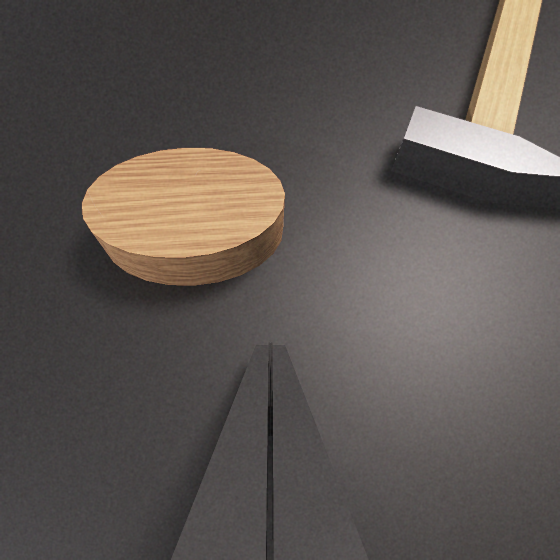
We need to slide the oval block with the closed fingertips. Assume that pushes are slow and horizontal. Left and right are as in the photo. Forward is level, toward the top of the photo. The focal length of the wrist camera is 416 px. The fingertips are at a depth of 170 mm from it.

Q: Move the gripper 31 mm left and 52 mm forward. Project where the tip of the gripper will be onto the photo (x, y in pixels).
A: [203, 245]

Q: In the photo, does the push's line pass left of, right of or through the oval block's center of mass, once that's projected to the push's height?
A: Through it

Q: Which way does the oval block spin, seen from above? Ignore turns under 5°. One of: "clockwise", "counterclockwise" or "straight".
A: straight
